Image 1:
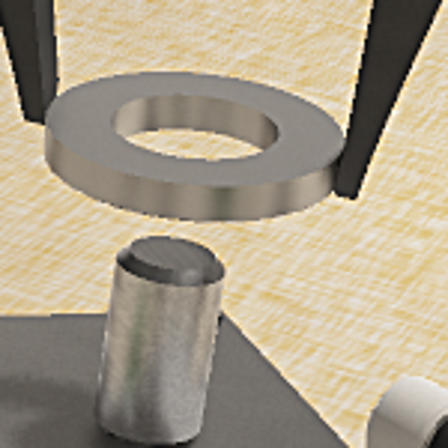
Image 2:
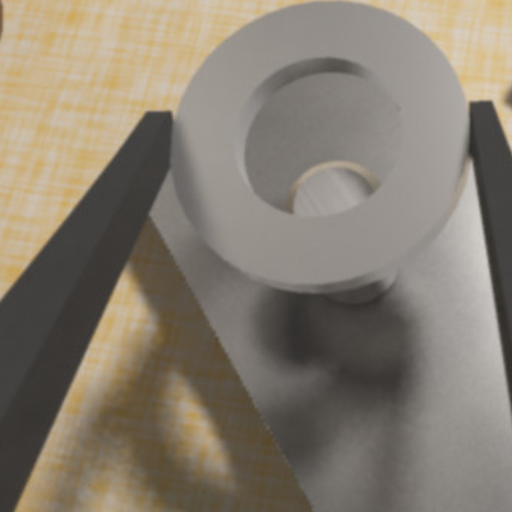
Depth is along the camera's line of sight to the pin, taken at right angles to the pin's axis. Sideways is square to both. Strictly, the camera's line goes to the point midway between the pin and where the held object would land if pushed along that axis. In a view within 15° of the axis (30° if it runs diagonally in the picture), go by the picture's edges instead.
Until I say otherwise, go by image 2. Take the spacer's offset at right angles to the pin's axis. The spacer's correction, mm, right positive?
-1.8 mm
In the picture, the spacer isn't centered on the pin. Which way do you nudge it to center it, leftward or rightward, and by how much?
Leftward, 1.8 mm
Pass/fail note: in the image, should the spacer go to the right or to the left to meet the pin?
To the left
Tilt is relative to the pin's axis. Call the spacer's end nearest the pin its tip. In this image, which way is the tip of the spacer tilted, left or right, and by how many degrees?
Right, 3 degrees
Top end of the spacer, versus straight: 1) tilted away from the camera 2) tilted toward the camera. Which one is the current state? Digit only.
2
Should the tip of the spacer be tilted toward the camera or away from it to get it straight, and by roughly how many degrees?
Toward the camera, 2°
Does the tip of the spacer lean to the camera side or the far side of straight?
It leans to the far side, by 2°.
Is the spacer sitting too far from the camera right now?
Yes
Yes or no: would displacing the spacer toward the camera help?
Yes
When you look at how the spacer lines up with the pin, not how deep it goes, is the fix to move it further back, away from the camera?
No
